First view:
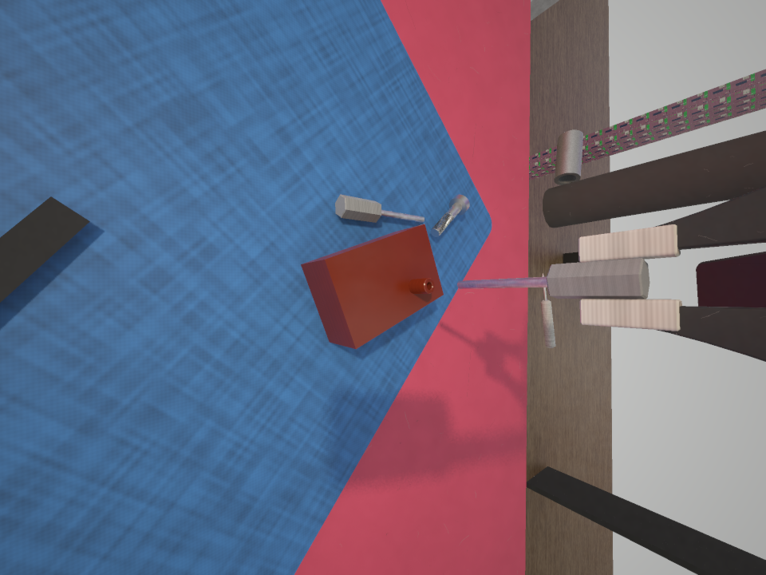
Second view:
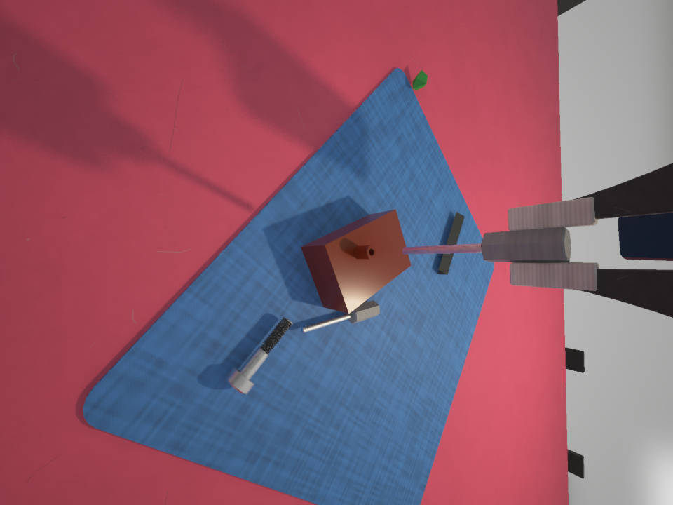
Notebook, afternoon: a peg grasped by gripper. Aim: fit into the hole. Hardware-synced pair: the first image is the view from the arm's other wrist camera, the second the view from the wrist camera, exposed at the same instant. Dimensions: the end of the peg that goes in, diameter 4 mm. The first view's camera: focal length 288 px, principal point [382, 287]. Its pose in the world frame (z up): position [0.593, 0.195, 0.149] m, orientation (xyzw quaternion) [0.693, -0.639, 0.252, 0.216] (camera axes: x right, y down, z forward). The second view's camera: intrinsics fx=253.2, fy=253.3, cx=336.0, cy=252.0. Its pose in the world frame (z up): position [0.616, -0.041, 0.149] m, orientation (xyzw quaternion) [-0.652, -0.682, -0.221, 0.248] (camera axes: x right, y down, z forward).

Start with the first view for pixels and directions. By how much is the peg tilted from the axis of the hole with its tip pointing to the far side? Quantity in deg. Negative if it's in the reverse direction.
0
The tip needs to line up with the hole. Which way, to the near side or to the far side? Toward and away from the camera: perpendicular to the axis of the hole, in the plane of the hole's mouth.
Far side
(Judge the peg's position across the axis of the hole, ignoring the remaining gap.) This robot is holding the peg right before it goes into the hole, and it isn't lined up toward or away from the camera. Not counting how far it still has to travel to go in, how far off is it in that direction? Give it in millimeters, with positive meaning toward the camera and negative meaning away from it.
+3.0 mm
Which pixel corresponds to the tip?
[458, 284]
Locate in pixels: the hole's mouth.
[429, 285]
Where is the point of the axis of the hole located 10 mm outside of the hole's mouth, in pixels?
[444, 285]
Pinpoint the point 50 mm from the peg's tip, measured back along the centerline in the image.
[574, 281]
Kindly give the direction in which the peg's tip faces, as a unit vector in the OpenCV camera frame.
[-0.62, 0.02, 0.78]
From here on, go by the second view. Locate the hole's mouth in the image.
[371, 252]
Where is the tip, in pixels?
[403, 250]
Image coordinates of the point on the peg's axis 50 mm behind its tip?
[505, 247]
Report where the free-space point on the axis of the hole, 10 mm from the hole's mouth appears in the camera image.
[384, 251]
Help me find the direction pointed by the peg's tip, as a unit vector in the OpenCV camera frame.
[-0.63, 0.03, 0.78]
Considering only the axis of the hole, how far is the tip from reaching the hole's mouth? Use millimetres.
21.6 mm
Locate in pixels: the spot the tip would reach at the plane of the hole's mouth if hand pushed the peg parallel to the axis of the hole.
[375, 251]
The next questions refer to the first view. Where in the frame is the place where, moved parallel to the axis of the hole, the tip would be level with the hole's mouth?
[426, 286]
